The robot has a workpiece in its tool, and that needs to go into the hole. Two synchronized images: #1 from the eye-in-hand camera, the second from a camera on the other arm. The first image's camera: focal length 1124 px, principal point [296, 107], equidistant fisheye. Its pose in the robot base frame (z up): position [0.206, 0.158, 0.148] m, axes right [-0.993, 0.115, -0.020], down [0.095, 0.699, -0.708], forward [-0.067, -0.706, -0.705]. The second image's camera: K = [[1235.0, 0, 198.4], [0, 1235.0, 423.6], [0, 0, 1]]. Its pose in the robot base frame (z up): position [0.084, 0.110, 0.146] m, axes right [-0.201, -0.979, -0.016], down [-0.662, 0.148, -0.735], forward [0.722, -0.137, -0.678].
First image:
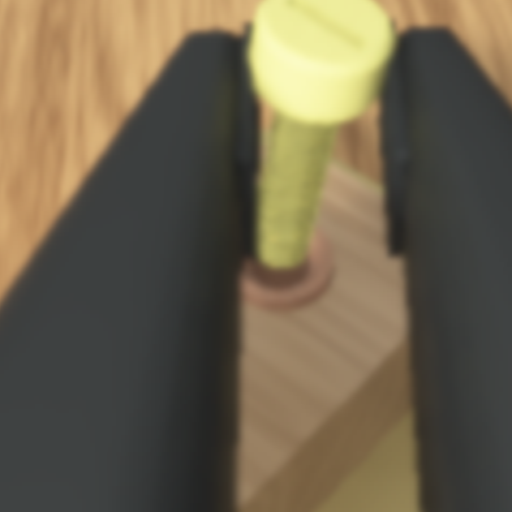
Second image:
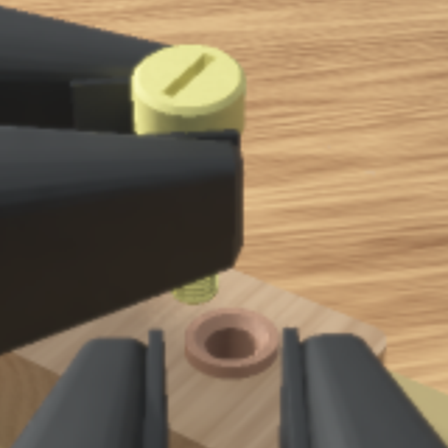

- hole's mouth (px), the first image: [280, 257]
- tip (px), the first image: [279, 245]
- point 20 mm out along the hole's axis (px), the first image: [273, 130]
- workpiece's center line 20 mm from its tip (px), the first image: [308, 108]
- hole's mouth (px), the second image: [231, 336]
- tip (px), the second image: [194, 288]
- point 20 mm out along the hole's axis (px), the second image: [231, 197]
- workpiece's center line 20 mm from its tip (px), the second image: [191, 156]
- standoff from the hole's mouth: 7.9 mm
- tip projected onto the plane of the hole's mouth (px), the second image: [195, 340]
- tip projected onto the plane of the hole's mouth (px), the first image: [282, 290]
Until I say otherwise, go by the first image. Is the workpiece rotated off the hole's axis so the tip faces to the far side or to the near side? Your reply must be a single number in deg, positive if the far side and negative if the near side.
1.1
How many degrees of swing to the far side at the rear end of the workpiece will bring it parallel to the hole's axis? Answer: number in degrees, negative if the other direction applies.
1.1
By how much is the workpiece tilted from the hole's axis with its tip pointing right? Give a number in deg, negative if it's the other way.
-9.0
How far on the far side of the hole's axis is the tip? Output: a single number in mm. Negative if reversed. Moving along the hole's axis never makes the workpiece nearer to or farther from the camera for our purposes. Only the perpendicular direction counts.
-4.5
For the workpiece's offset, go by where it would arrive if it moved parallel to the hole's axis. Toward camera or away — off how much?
4.5 mm toward the camera.
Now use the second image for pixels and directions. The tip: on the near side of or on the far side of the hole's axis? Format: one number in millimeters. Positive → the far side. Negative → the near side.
-0.6
